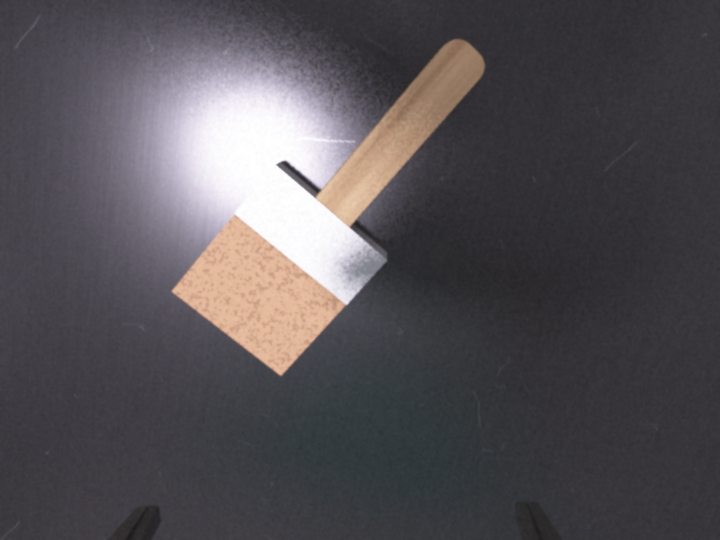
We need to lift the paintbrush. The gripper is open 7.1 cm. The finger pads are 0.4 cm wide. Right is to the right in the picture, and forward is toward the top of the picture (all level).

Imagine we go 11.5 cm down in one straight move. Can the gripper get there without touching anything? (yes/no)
yes
